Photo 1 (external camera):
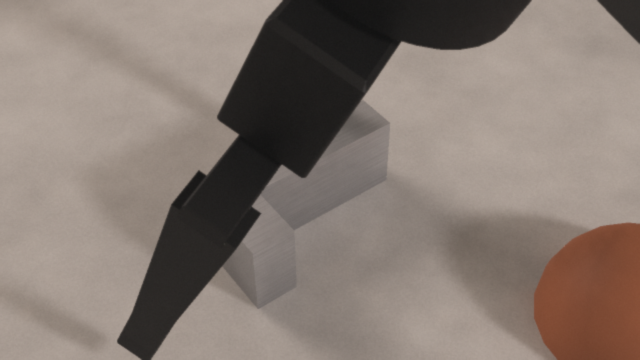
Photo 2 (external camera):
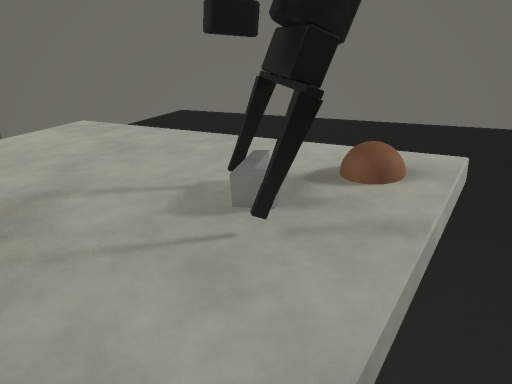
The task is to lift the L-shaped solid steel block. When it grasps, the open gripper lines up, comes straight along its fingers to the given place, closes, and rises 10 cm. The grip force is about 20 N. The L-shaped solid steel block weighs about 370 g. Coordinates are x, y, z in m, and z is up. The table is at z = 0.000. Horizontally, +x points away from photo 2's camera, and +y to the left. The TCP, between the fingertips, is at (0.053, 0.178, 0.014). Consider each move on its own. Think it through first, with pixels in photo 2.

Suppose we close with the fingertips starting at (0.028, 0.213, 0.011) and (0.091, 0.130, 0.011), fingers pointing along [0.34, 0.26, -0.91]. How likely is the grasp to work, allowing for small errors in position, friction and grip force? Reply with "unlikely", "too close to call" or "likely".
Open fingertips: (200, 207) and (294, 175)
Their height above the table: 0.011 m
Way in: clear.
The fingers overlap it by 0.023 m from their tips.
Width at the pads: 0.034 m
Once gripped, the pads press on it about 20° from head-on.
Weight: about 370 g
Center of mass: (254, 179)
The pads can hold that.
Answer: likely

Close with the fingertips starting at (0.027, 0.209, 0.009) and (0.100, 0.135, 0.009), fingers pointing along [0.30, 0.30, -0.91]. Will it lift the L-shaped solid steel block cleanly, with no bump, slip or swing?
Open fingertips: (205, 210) and (289, 175)
Their height above the table: 0.009 m
Way in: clear.
The fingers overlap it by 0.025 m from their tips.
Width at the pads: 0.033 m
Once gripped, the pads press on it about 20° from head-on.
Weight: about 370 g
Center of mass: (254, 179)
The pads can hold that.
Answer: Yes.
